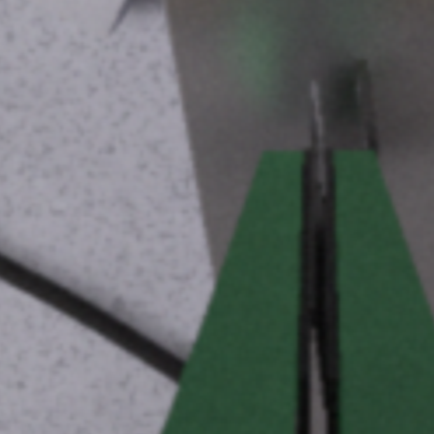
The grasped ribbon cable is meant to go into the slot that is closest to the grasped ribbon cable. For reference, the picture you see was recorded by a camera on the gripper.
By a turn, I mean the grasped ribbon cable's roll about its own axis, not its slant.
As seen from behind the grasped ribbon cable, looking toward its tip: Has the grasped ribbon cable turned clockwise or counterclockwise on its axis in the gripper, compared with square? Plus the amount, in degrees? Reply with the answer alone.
counterclockwise, 5.3 degrees
